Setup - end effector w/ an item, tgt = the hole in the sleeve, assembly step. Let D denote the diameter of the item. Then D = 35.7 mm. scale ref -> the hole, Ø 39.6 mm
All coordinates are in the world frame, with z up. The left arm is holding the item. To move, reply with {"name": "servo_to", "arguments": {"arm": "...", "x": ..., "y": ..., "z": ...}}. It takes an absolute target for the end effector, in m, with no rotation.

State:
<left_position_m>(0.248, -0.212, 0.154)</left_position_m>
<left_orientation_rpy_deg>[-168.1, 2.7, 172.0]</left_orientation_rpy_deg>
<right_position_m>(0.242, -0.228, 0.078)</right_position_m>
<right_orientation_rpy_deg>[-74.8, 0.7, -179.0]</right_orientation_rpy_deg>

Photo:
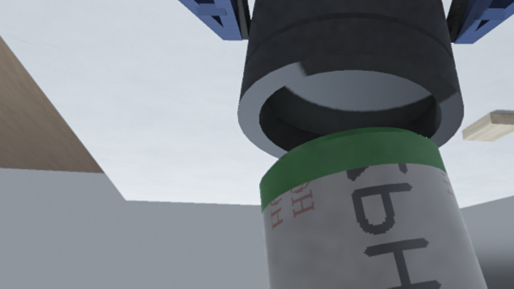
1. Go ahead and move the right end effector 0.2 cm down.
{"name": "servo_to", "arguments": {"arm": "right", "x": 0.242, "y": -0.228, "z": 0.076}}
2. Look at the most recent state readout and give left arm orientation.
[-168.1, 2.7, 172.0]
